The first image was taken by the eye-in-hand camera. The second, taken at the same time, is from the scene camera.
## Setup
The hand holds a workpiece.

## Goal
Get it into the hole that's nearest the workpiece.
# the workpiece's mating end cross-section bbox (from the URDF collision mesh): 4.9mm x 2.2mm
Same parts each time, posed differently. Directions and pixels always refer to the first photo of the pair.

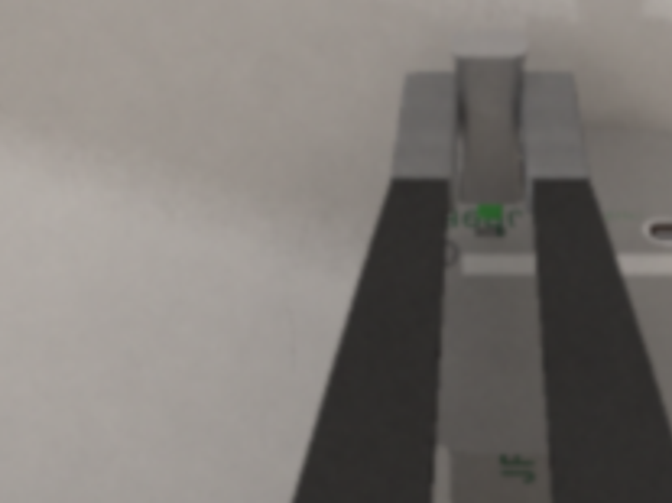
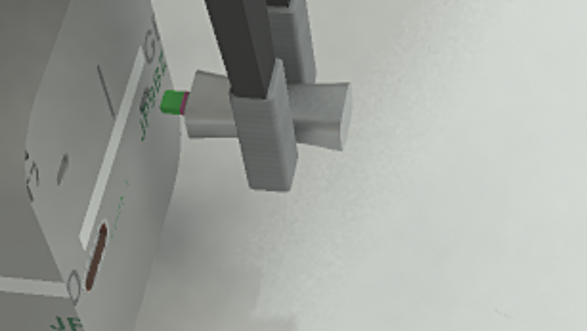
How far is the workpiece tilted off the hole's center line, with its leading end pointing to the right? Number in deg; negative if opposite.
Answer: 0
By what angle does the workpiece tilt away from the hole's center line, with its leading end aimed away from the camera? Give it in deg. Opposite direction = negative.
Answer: 0
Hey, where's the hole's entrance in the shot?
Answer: (490, 231)

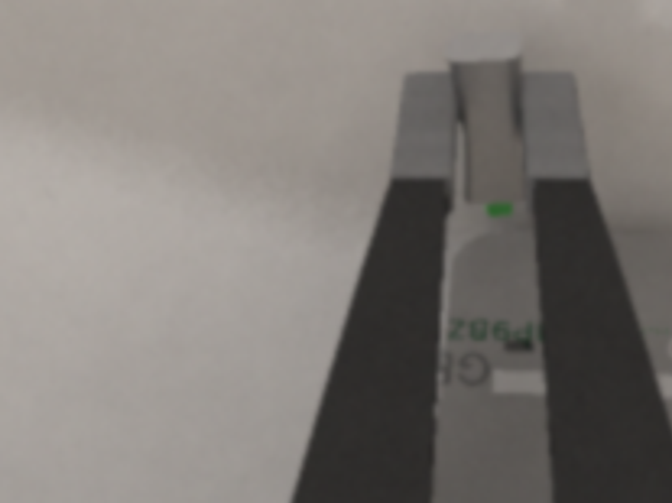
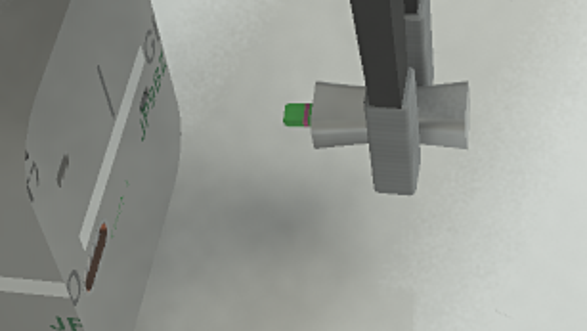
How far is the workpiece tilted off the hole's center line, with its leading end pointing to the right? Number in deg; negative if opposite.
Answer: 4
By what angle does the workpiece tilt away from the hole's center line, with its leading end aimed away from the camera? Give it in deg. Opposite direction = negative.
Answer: 2
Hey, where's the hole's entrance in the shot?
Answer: (519, 345)

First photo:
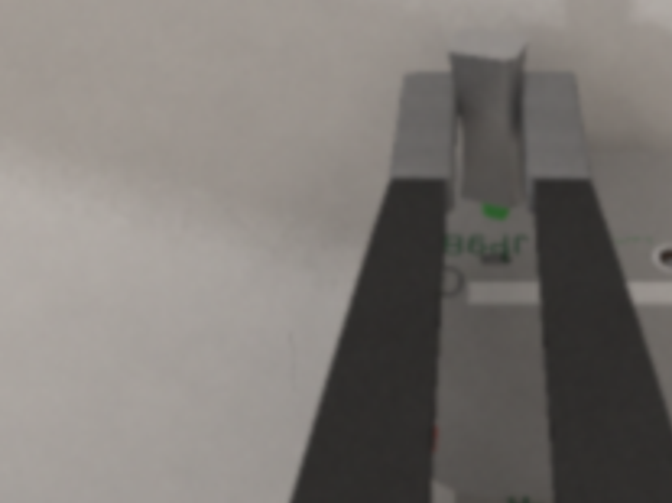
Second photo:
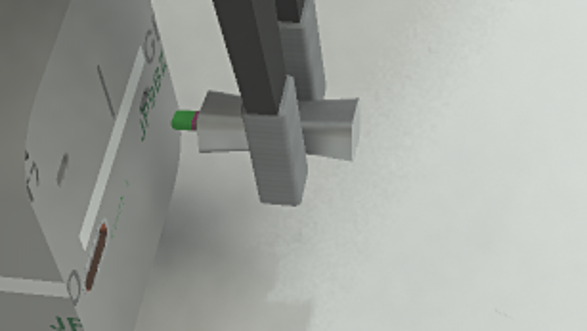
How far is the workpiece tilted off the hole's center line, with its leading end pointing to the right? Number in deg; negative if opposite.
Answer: 2
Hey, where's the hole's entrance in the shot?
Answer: (496, 258)

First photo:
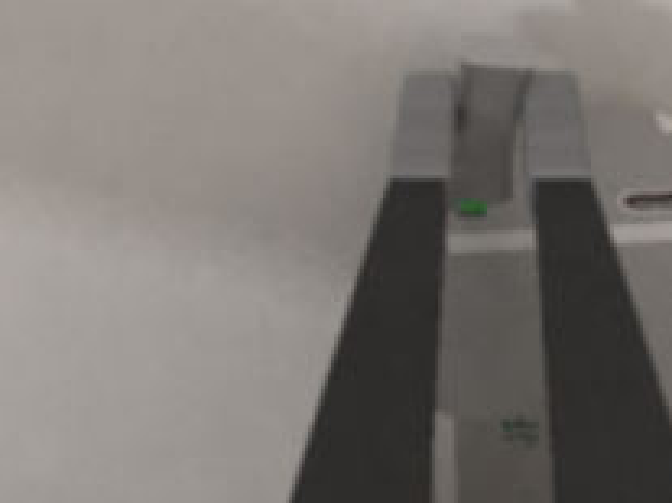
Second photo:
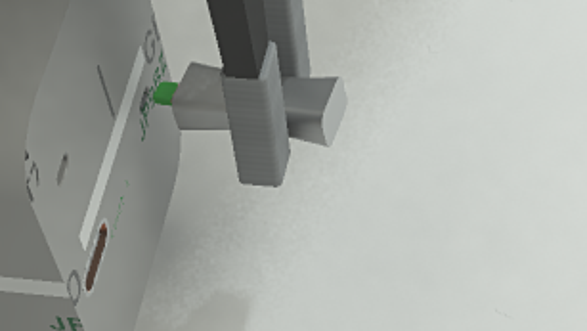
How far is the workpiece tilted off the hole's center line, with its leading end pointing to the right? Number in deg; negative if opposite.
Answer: -7
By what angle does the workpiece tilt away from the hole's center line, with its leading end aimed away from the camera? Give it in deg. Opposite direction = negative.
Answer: 6
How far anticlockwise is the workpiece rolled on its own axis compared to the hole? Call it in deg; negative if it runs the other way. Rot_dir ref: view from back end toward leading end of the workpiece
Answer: -5
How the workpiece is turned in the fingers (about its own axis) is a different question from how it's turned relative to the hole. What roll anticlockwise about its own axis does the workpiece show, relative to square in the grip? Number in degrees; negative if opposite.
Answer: 0
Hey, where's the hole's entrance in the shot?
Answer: (471, 211)
